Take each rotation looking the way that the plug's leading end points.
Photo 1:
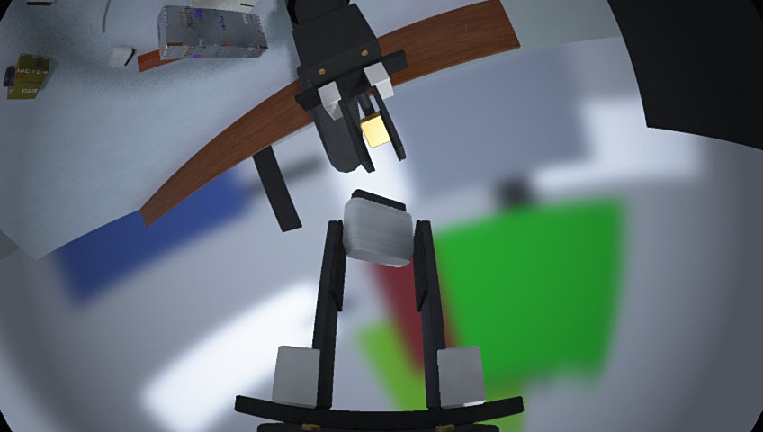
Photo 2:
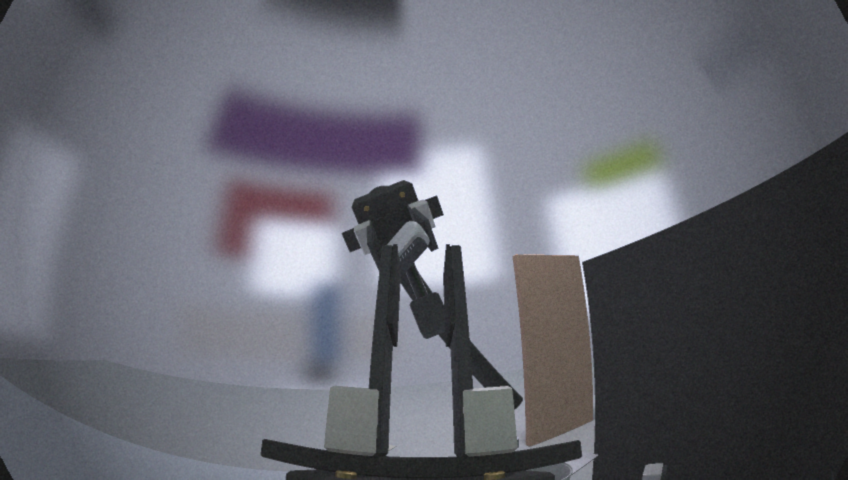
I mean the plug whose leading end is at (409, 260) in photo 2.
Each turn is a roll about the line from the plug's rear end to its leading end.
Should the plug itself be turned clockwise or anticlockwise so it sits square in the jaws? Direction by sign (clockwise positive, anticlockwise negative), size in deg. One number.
-30
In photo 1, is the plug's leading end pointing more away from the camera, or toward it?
Away
